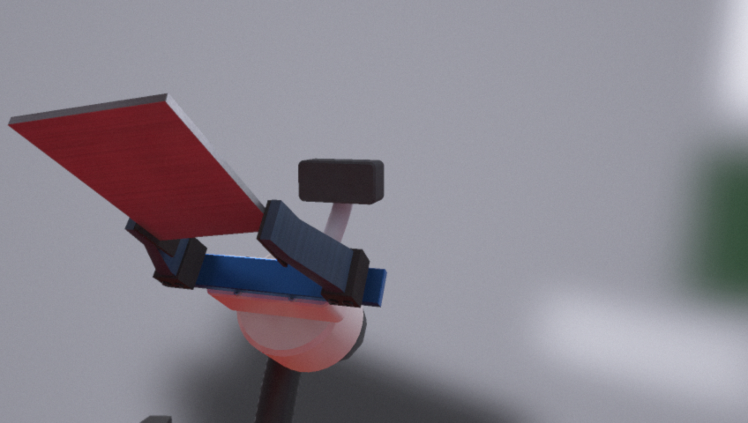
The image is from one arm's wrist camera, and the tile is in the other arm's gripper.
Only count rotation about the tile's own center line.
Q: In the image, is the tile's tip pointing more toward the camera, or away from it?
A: Toward
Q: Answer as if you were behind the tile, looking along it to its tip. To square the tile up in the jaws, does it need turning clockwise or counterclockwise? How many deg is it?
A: 9° counterclockwise
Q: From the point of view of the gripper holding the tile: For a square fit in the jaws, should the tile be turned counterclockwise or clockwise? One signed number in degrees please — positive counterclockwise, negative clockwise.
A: 9
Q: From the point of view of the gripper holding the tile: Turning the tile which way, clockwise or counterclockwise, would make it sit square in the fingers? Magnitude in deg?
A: 9° counterclockwise
